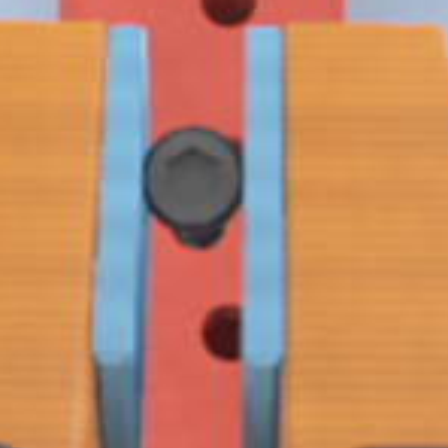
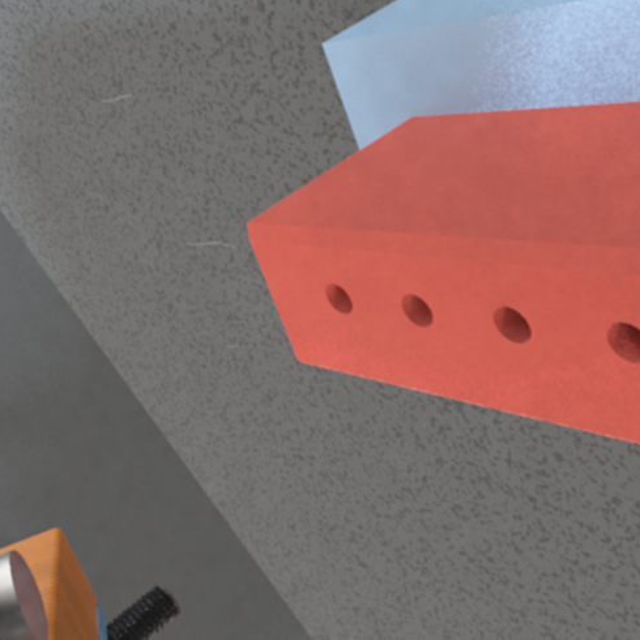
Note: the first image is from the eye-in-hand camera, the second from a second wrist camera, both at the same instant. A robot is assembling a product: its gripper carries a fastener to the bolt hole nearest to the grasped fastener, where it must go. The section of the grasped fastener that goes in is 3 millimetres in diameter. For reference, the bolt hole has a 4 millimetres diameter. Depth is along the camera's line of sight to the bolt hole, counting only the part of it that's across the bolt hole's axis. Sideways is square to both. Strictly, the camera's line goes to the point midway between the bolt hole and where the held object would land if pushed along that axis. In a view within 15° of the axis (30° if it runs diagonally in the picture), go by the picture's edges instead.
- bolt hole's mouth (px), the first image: [229, 332]
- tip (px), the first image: [198, 223]
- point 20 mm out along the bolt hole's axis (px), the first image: [231, 302]
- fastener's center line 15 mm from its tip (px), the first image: [193, 183]
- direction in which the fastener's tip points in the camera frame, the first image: [0.01, 0.15, 0.99]
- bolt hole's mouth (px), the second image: [511, 325]
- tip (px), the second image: [168, 598]
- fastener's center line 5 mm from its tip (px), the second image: [120, 637]
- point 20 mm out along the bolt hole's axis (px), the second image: [358, 444]
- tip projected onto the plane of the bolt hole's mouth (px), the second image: [500, 339]
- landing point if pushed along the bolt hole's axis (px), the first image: [202, 304]
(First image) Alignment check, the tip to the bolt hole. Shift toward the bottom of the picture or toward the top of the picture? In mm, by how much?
down, 2 mm
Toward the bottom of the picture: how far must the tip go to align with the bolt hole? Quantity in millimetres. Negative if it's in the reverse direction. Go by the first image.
2
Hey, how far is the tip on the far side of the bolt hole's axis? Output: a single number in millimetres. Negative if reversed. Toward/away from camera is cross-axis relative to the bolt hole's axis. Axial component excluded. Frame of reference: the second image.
3
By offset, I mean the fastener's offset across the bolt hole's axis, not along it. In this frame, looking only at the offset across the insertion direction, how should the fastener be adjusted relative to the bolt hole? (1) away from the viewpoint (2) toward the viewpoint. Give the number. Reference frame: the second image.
2
